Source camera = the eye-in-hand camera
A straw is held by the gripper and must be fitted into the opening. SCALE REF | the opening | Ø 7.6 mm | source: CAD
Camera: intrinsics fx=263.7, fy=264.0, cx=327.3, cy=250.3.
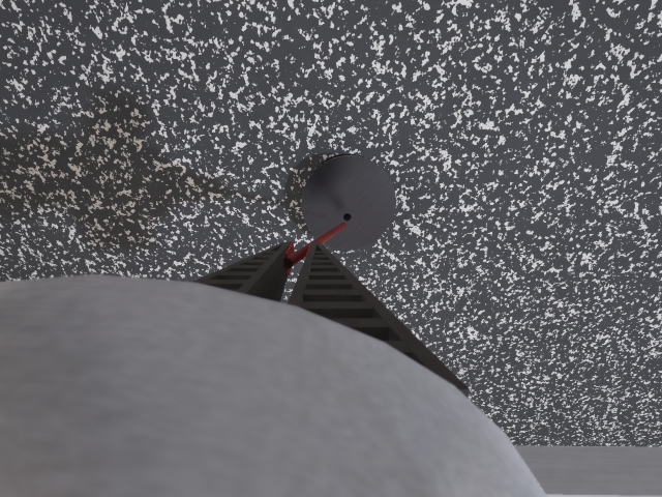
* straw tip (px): (343, 224)
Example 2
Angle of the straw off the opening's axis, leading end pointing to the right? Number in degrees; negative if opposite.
11
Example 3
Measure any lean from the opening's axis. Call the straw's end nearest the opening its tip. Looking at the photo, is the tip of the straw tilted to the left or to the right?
To the right.
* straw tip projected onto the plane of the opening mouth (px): (342, 215)
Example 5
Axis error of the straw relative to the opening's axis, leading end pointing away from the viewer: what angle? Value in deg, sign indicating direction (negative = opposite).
13
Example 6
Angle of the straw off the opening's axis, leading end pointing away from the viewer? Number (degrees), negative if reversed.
13
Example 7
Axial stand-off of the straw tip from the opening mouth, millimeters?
Hard to tell at this size: probably 16 to 43 mm. A closer look would help.
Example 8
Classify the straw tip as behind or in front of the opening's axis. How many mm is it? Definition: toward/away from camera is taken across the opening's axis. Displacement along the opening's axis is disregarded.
2.1 mm in front
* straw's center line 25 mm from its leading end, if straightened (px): (345, 234)
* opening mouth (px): (347, 217)
